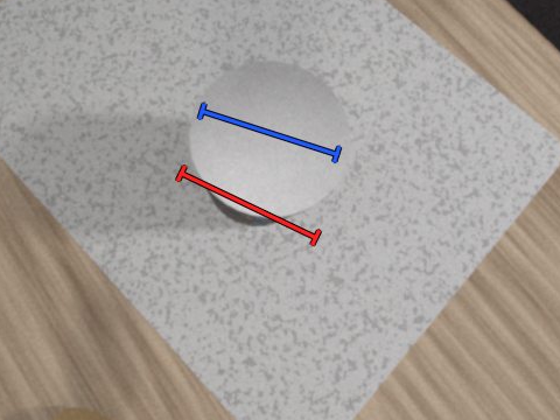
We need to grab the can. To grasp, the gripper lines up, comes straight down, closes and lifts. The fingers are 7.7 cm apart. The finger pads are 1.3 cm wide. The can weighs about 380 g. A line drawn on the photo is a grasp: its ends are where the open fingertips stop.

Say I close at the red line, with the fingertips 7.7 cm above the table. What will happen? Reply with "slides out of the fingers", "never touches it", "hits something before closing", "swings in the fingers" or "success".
slides out of the fingers
